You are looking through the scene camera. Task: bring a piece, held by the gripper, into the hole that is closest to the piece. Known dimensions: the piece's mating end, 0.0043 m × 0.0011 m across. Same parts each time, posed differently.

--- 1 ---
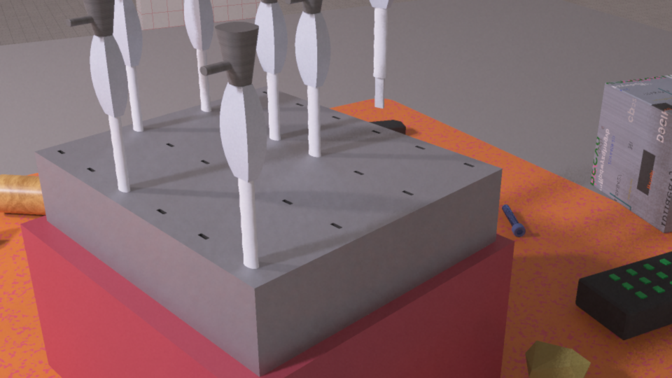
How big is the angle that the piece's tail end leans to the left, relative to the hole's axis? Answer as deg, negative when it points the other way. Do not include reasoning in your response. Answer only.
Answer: 0.0
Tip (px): (379, 107)
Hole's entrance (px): (376, 131)
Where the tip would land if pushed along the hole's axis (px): (379, 130)
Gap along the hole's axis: 11 mm

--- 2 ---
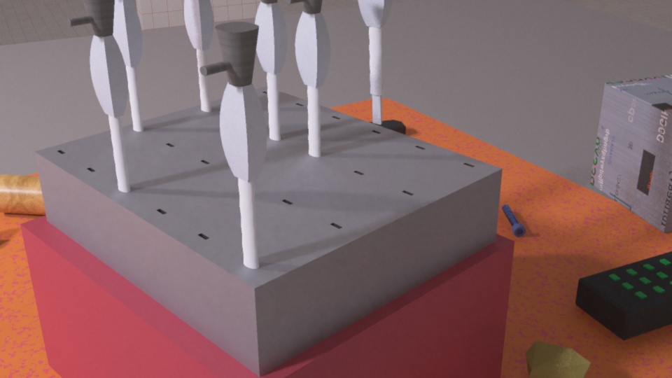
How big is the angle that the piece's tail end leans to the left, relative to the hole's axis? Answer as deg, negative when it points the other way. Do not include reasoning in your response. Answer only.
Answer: 1.9
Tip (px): (377, 123)
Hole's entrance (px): (376, 131)
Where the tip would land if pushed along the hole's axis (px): (377, 130)
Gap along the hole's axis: 4 mm

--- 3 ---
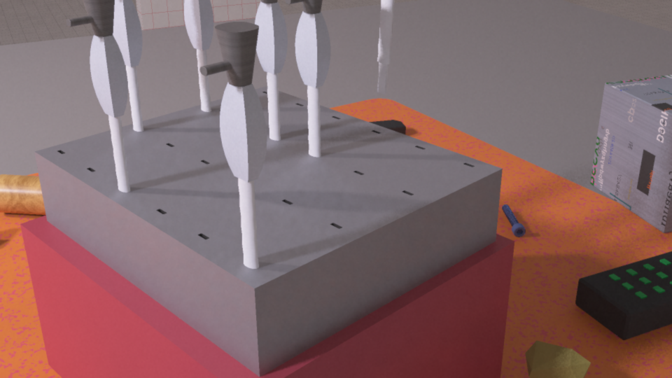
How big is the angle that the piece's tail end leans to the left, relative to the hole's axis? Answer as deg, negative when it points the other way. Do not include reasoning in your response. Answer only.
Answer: -2.4
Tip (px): (381, 92)
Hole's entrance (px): (376, 131)
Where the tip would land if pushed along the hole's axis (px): (380, 134)
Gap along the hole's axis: 19 mm

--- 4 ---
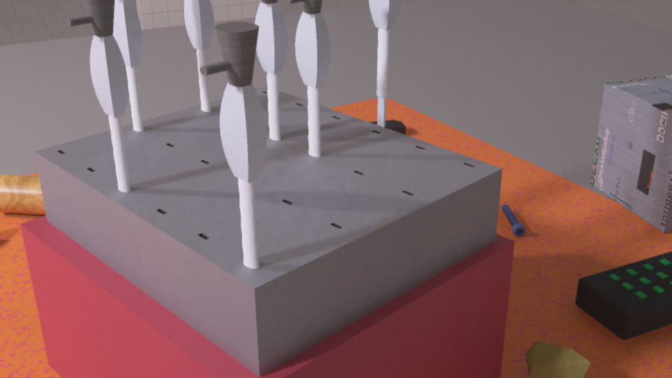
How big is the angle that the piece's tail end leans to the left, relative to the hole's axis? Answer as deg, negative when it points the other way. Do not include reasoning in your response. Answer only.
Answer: -0.5
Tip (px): (381, 125)
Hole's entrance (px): (376, 131)
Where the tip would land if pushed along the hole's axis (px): (381, 129)
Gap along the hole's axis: 2 mm

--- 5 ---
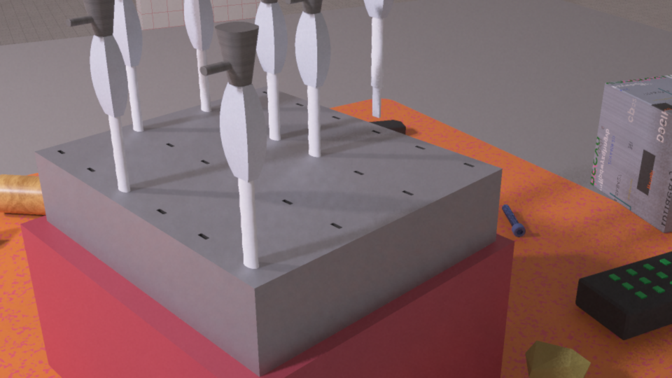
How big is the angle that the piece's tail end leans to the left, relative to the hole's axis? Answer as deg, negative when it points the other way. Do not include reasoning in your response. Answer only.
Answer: 0.0
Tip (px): (376, 116)
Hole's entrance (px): (376, 131)
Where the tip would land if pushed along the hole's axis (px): (376, 131)
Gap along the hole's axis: 7 mm

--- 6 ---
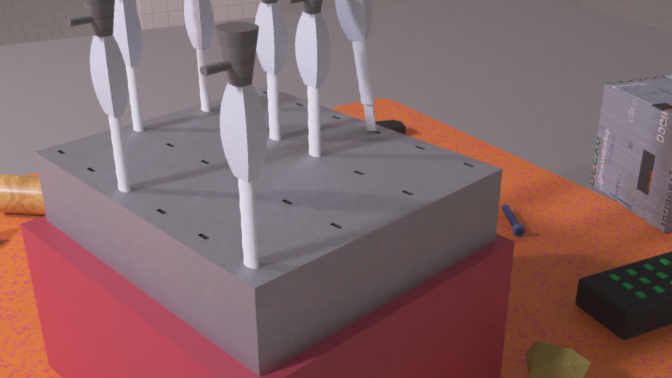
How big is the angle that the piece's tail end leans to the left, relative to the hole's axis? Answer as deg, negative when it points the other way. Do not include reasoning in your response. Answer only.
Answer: 7.9
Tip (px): (372, 130)
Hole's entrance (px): (376, 131)
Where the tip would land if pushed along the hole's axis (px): (372, 131)
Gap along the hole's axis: 0 mm

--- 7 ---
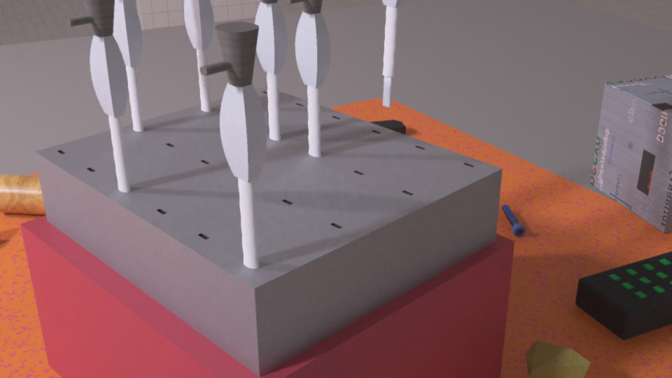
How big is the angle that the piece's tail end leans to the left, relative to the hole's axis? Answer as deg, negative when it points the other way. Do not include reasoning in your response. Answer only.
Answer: -1.8
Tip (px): (386, 106)
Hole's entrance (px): (376, 131)
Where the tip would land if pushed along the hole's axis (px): (386, 128)
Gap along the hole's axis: 11 mm

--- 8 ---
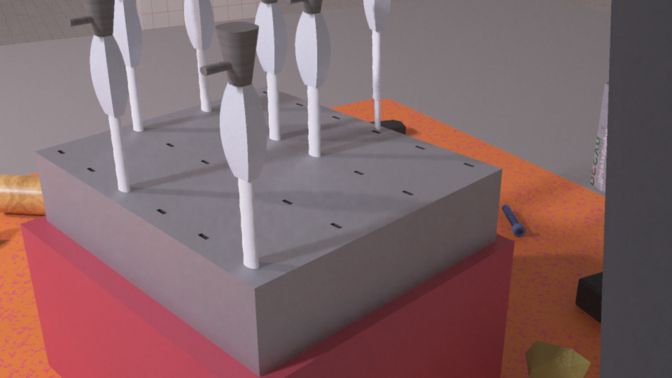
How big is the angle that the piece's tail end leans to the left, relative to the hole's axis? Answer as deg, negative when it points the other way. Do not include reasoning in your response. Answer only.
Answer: 1.4
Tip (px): (377, 128)
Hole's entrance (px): (376, 131)
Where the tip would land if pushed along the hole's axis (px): (377, 131)
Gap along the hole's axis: 1 mm
